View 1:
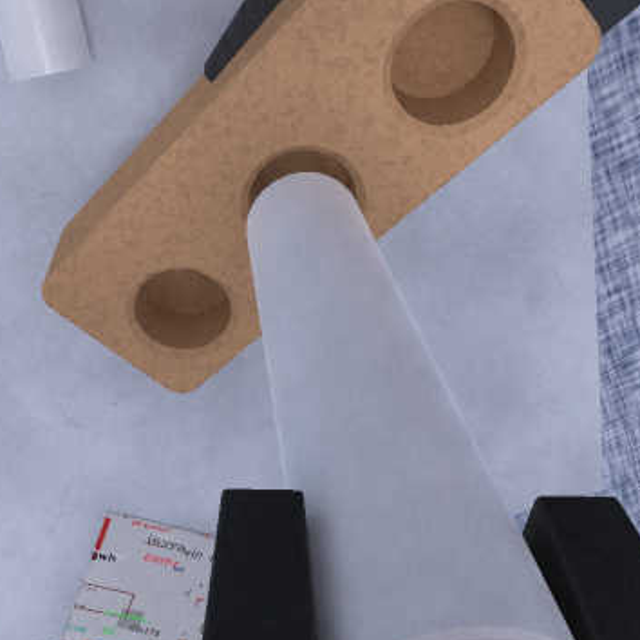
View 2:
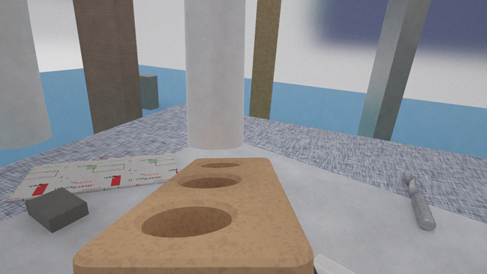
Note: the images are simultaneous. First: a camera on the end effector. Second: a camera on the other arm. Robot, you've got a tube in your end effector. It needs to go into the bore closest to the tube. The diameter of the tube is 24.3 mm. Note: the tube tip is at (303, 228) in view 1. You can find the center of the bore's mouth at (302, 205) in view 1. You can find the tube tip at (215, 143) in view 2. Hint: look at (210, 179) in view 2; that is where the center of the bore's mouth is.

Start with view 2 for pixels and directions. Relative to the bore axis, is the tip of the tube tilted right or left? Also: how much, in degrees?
1 degree left

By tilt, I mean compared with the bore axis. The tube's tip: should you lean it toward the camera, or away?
toward

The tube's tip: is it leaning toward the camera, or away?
away

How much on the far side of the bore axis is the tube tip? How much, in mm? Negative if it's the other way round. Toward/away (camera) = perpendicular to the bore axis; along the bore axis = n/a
-2.2

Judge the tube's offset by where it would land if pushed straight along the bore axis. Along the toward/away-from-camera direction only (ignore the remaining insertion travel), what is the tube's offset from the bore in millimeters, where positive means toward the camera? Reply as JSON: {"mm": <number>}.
{"mm": 2.2}
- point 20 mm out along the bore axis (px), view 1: (308, 249)
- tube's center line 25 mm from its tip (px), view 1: (319, 280)
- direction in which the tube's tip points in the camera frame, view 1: [-0.03, -0.55, 0.84]
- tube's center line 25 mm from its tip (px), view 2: (215, 85)
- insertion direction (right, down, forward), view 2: [0.01, 1.00, 0.07]
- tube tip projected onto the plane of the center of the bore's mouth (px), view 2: (216, 180)
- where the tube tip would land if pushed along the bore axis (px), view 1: (298, 192)

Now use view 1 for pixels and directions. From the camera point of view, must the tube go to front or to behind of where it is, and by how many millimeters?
To behind, 3.5 mm

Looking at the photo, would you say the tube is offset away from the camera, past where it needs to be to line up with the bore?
No

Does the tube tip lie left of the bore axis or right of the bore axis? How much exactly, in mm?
0.5 mm left
